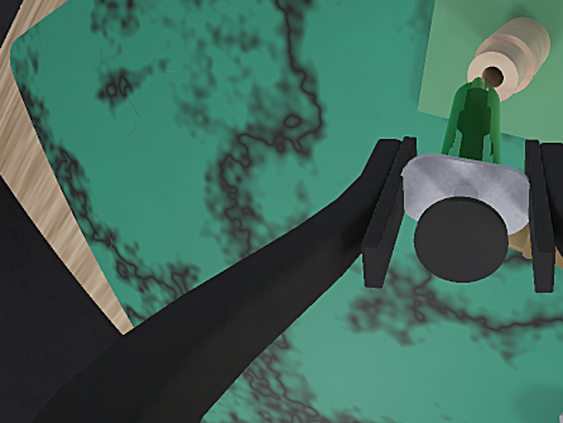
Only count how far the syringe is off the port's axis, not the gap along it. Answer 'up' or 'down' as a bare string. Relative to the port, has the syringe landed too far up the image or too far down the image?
up
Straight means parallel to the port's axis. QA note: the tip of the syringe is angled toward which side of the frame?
Left
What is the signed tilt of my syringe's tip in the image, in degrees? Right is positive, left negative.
-12°
